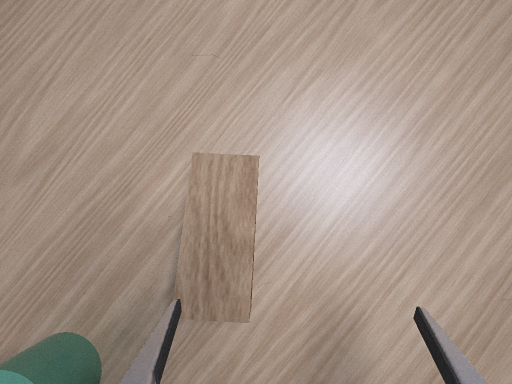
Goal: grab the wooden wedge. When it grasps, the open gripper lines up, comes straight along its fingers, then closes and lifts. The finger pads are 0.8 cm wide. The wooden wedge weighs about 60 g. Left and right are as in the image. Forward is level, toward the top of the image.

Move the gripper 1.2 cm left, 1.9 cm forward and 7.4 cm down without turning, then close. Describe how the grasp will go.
A finger hits the wooden wedge on the way in.

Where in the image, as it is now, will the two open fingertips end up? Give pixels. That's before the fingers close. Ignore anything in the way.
(190, 248) and (349, 252)

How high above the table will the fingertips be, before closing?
1.0 cm
